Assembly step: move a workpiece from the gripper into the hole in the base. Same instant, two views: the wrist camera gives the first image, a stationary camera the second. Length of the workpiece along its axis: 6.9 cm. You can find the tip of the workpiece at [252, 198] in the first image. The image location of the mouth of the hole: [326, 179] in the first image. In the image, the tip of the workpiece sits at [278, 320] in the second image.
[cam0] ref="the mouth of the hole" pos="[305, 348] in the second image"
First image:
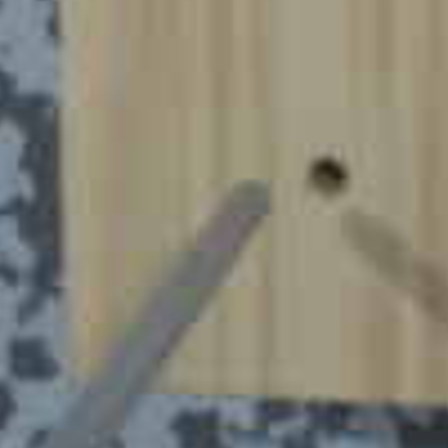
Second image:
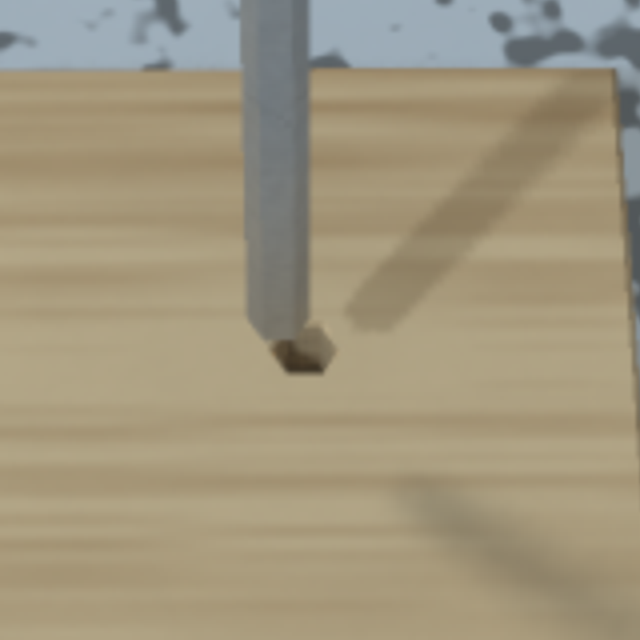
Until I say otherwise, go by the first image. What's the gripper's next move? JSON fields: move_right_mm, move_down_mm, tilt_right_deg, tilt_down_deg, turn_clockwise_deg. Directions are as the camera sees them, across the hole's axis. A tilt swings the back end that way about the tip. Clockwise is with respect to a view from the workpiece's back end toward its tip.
{"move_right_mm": 3.5, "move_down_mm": 1.6, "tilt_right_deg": 0, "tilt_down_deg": 2, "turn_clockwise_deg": 0}
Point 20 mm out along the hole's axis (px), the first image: [257, 298]
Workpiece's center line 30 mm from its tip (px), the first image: [115, 390]
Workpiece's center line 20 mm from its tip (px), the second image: [275, 73]
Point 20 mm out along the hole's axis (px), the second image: [316, 112]
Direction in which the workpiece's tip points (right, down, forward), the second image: [0.03, 0.54, 0.84]
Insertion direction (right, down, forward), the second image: [0.00, 0.54, 0.84]
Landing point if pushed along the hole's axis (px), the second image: [275, 406]
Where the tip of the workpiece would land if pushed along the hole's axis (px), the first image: [279, 156]
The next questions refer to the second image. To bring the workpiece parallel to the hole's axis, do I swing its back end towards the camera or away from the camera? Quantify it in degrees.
0°
